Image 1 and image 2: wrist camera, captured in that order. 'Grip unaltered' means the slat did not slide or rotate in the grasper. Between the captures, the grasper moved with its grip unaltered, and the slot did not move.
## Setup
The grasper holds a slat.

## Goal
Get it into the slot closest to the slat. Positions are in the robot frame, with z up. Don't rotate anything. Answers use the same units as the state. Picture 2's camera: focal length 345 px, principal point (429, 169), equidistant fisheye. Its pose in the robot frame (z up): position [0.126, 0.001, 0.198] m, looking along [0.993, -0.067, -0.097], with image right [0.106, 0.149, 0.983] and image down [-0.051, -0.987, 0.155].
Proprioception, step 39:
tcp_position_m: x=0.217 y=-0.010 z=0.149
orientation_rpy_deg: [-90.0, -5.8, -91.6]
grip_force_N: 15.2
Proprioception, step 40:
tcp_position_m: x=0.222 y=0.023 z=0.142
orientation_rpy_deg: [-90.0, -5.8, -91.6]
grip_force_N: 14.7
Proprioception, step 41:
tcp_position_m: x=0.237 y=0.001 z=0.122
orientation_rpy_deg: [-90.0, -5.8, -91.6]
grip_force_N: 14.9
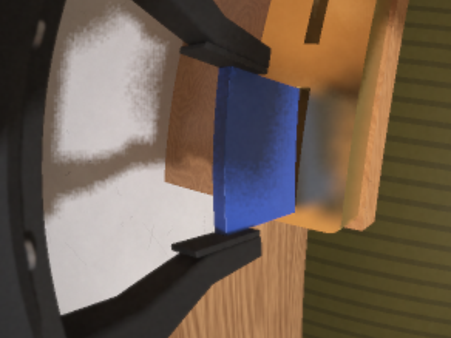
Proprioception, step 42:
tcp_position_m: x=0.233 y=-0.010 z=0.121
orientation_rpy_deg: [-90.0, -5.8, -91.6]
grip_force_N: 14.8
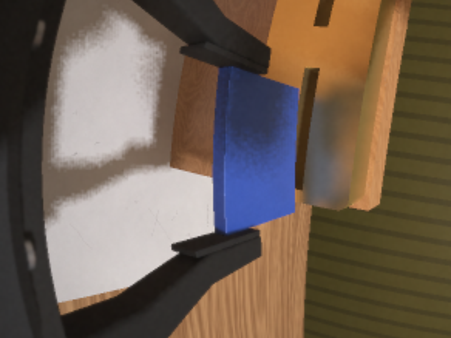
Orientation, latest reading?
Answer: [-90.0, -5.8, -91.6]
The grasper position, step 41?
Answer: x=0.237 y=0.001 z=0.122
